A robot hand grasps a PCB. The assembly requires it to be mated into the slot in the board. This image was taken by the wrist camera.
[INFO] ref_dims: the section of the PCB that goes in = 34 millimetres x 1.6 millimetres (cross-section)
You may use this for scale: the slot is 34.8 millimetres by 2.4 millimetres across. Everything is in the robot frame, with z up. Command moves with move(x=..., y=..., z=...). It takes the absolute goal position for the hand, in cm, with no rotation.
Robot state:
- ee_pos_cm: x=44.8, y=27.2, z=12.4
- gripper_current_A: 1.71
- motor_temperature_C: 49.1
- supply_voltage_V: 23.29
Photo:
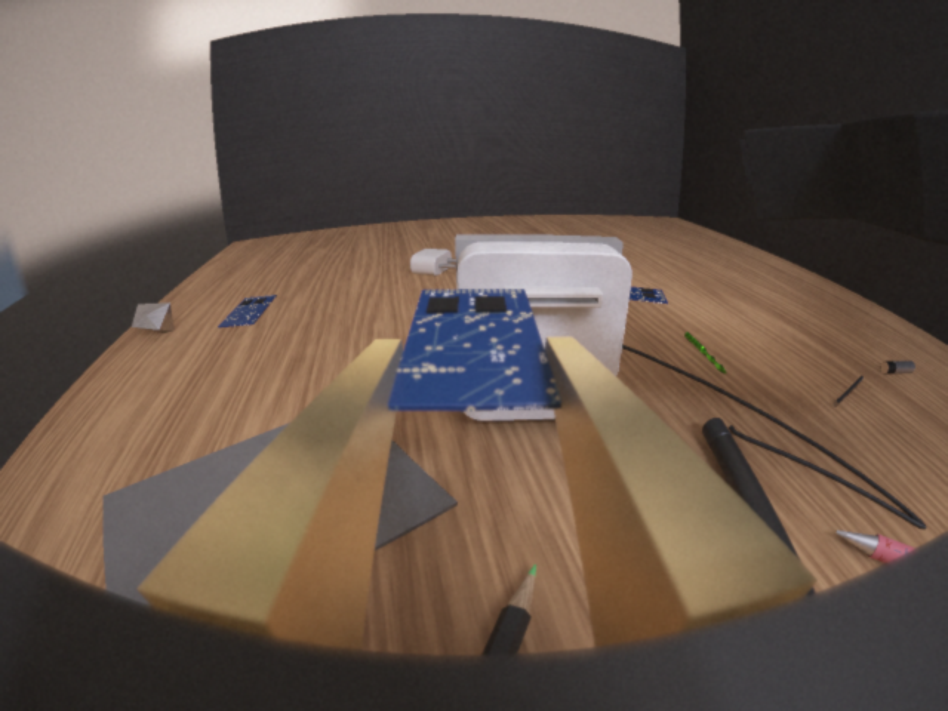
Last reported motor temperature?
49.1 C
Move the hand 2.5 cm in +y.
move(x=44.8, y=29.7, z=12.4)
